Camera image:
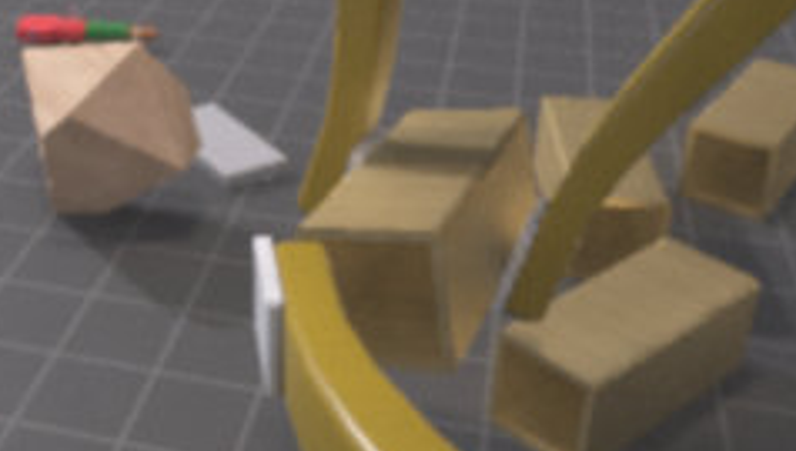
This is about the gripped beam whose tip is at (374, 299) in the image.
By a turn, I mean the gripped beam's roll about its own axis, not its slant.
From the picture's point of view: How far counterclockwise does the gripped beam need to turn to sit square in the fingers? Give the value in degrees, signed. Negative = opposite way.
-26.0
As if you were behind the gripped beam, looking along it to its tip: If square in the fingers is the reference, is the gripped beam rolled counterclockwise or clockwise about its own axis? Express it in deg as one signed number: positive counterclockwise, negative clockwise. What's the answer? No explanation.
-26.0
